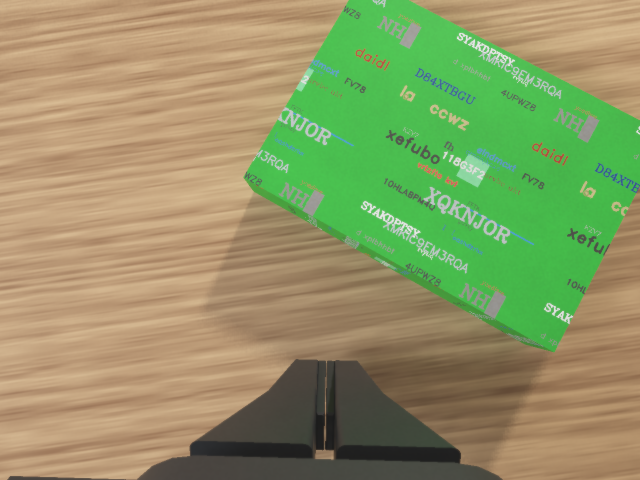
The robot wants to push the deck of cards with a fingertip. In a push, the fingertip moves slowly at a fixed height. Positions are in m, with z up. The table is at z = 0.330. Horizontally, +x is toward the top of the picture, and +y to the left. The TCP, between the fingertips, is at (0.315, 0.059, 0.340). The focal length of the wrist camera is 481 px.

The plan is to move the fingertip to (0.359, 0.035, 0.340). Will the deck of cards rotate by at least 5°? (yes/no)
no

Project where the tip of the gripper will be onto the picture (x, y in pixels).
(408, 218)

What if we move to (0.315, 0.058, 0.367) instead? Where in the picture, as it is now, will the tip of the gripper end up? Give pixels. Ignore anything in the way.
(326, 398)

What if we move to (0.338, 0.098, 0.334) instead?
(194, 293)

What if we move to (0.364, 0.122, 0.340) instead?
(108, 201)

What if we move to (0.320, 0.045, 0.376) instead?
(388, 379)
